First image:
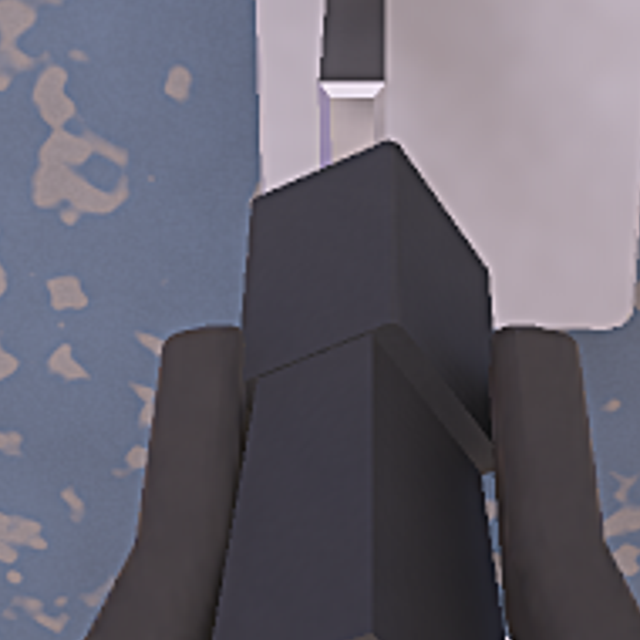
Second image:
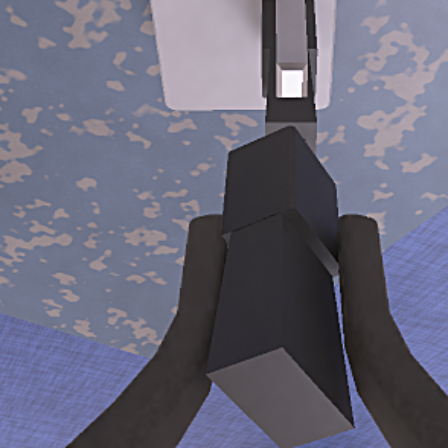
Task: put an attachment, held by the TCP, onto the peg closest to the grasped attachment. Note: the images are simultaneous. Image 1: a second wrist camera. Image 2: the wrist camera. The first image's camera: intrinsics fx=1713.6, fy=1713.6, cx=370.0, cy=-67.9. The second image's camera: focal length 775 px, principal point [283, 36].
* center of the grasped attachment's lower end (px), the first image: [371, 236]
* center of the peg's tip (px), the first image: [352, 133]
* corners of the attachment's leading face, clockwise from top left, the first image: [246, 198], [393, 134], [493, 273], [351, 331]
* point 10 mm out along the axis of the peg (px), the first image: [349, 194]
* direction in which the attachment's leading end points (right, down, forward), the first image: [0.00, -0.54, 0.84]
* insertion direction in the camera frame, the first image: [0.01, -0.40, 0.92]
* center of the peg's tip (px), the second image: [292, 84]
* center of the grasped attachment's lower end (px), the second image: [282, 169]
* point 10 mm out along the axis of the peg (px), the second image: [293, 124]
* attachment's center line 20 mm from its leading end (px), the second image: [282, 261]
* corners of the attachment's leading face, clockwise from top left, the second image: [225, 151], [292, 122], [337, 186], [273, 212]
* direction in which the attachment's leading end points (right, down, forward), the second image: [0.00, -0.54, 0.84]
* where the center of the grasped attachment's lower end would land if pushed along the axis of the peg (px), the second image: [281, 90]
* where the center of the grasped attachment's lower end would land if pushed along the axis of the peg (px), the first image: [373, 117]
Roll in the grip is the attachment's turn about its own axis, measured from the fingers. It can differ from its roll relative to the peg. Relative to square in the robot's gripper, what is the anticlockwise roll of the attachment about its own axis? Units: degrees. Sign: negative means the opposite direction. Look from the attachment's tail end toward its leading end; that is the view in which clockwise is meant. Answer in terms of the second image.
29
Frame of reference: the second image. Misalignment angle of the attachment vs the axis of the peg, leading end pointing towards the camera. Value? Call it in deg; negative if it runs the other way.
-9
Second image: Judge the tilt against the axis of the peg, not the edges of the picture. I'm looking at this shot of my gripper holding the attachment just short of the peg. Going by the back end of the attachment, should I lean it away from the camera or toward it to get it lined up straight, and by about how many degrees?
Away from the camera, 9°
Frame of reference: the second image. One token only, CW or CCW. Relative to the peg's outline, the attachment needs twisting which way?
CW
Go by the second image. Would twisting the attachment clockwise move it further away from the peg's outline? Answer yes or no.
No
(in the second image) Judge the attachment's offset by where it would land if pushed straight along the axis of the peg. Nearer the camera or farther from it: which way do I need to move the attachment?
Nearer the camera.
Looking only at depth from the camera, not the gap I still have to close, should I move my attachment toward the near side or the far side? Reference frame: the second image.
Toward the near side.
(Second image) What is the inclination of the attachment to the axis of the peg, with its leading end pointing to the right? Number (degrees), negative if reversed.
0
